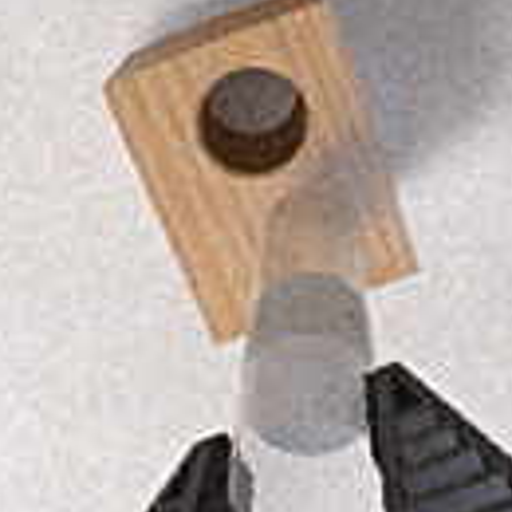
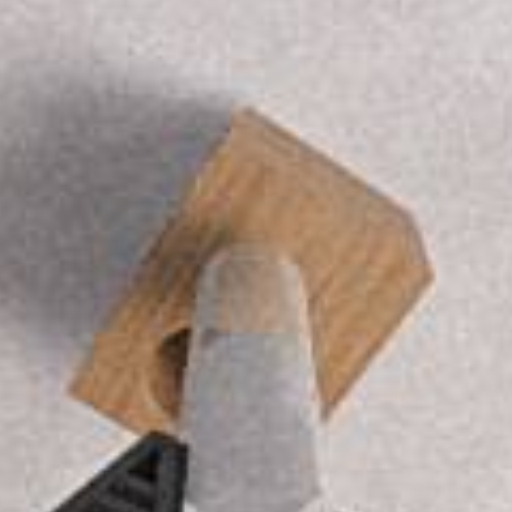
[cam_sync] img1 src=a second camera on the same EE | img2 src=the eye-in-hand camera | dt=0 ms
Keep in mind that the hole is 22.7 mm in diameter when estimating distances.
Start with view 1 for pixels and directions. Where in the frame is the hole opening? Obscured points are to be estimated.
(254, 121)
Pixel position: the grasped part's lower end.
(310, 234)
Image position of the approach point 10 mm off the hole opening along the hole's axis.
(254, 131)
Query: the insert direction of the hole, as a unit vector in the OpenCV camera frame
[-0.11, -0.46, 0.88]
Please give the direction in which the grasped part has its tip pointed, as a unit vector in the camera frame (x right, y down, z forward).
[-0.04, -0.49, 0.87]
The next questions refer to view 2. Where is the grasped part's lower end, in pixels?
(250, 291)
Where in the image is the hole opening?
(201, 380)
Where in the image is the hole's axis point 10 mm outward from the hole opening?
(195, 399)
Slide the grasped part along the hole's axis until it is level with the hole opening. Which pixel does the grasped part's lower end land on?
(254, 277)
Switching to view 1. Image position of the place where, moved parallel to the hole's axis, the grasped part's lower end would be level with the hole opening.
(307, 221)
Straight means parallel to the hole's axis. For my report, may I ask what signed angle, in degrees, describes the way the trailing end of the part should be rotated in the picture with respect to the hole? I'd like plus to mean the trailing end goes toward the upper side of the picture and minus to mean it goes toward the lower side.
+2°
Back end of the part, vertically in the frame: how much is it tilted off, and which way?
2°, down
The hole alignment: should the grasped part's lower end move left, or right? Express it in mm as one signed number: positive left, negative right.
10.6
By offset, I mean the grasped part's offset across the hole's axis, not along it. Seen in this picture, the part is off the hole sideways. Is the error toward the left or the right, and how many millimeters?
Toward the right, 10.6 mm
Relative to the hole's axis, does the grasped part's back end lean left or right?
Left
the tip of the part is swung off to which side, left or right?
right
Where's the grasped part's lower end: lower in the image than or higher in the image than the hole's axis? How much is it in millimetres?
22.0 mm lower
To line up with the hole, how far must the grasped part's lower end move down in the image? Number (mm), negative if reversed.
-22.0
